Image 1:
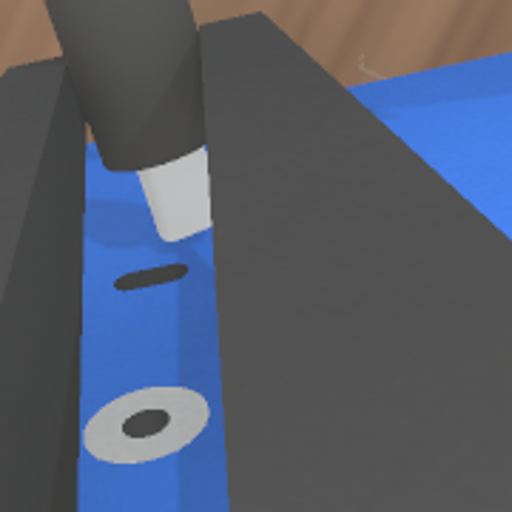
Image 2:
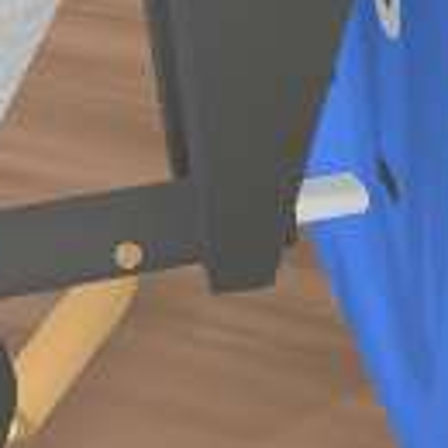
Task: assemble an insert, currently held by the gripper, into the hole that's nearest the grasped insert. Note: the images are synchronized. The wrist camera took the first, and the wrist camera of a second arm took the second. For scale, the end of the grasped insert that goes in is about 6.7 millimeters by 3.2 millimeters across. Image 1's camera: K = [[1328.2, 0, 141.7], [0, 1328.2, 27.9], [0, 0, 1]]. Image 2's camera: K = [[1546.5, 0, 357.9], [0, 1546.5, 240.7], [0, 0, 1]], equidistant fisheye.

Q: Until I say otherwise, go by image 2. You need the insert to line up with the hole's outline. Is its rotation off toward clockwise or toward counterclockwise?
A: It's off toward counterclockwise.
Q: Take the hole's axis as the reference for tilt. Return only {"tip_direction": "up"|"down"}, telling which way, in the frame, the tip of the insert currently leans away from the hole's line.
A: {"tip_direction": "down"}
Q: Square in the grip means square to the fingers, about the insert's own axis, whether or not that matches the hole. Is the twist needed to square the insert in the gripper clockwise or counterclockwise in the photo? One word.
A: clockwise
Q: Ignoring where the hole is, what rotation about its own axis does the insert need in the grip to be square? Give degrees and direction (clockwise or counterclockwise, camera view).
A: 15° clockwise
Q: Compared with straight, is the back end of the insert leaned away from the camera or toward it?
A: Toward the camera
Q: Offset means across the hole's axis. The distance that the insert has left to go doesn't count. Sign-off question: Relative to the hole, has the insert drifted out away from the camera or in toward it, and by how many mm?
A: Out away from the camera, 6 mm
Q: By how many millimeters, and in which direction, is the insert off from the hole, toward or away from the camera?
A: 6 mm away from the camera
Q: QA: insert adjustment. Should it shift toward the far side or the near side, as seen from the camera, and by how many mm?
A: Near side, 6 mm
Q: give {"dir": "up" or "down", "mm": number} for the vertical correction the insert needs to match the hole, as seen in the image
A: {"dir": "up", "mm": 1}
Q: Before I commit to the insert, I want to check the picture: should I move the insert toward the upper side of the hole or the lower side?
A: Move it toward the upper side in the picture.
